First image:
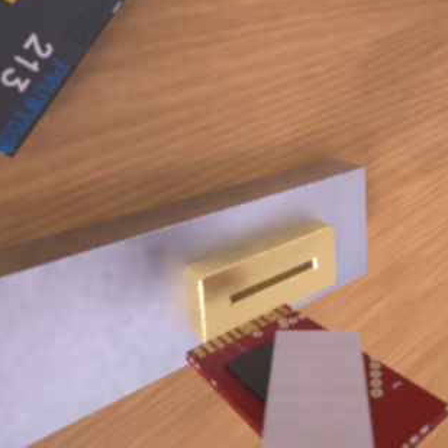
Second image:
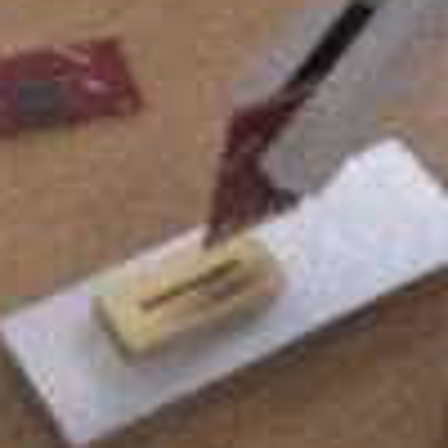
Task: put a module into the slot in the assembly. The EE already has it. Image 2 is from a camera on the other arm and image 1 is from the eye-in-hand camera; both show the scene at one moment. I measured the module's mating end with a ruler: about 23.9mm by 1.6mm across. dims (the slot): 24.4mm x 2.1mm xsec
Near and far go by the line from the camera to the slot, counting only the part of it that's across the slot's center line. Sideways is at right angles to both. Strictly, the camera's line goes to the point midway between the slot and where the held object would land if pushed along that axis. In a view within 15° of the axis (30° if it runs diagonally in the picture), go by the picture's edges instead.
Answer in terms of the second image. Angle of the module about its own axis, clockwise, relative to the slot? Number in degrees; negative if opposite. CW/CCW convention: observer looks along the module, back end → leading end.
0
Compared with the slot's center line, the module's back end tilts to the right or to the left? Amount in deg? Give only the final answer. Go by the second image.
2 deg right
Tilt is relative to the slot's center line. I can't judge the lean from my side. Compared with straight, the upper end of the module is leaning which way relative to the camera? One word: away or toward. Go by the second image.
toward
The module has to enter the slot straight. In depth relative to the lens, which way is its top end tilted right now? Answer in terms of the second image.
Toward the lens
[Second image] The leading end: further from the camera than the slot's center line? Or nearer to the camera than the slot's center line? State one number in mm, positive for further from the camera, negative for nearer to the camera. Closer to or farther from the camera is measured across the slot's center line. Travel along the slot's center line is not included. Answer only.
11.5
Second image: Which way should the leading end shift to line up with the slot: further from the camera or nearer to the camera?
nearer
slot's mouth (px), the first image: (276,281)
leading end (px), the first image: (238,329)
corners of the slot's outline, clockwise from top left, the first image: (231,296), (314,259), (315,267), (232,305)
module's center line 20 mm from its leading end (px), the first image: (297,374)
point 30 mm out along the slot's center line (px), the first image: (365,338)
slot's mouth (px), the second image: (190,283)
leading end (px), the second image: (251,226)
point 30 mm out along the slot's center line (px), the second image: (205,194)
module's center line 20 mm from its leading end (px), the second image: (266,169)
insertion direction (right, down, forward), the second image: [-0.04, 0.60, 0.80]
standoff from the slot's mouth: 8.0 mm
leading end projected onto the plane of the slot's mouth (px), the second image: (246,249)
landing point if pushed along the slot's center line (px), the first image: (220,313)
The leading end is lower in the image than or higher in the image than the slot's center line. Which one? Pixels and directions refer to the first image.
lower
